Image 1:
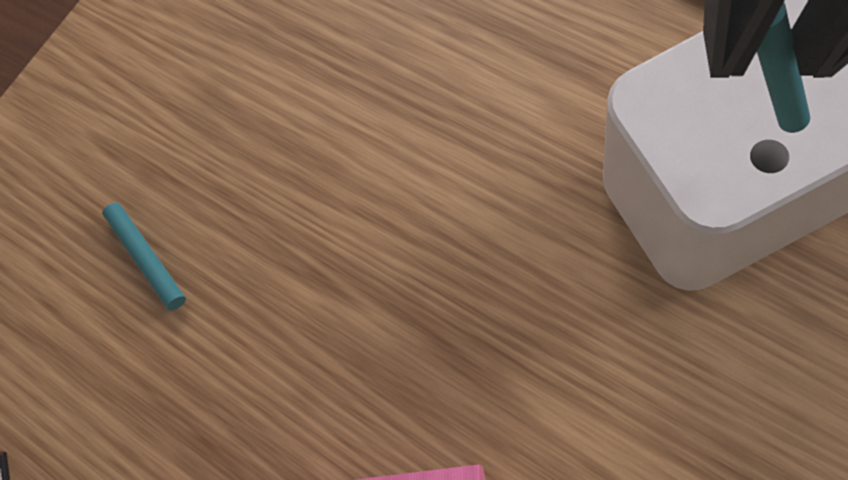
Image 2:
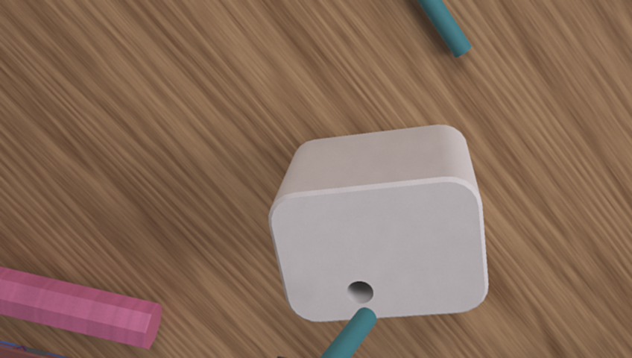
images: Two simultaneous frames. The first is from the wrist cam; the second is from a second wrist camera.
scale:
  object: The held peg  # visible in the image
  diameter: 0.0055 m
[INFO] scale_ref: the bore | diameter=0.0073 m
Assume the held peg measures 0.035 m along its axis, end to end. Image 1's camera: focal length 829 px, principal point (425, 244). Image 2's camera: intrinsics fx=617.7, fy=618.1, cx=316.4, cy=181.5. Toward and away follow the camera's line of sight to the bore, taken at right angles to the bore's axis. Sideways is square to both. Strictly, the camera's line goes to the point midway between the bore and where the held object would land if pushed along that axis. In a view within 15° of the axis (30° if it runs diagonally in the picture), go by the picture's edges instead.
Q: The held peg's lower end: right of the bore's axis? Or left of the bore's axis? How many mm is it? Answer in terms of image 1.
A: right, 0.9 mm
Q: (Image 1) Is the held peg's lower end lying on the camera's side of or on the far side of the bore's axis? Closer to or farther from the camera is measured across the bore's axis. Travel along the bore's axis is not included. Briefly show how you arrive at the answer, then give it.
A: Image 1: leading end at (793, 119), bore at (769, 156)
Image 2: leading end at (366, 317), bore at (360, 292)
Let g be the gap along the axis, d the offset away from image 1's camera, and s the offset to the right in image 1
s ≈ 0.9 mm
In image 1 it looks 7.7 mm out along the axis: 0.46 g + 0.89 d - 0.01 s = 7.7
In image 2 it looks 5.9 mm out along the axis: 0.56 g - 0.61 d + 0.56 s = 5.9
Solving: g = 12.2 mm, d = 2.4 mm
Answer: far side
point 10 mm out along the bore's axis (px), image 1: (781, 133)
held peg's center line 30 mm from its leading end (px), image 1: (771, 31)
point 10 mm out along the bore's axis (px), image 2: (357, 314)
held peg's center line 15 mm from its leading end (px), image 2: (343, 346)
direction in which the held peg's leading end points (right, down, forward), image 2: [0.42, -0.26, 0.87]
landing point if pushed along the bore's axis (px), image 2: (368, 290)
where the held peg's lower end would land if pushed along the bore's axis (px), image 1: (779, 148)
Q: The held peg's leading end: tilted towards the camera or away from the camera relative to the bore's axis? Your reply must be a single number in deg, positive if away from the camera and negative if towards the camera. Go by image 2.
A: 6
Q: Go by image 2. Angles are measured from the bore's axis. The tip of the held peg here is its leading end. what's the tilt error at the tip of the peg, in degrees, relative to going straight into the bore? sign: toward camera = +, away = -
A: -6°
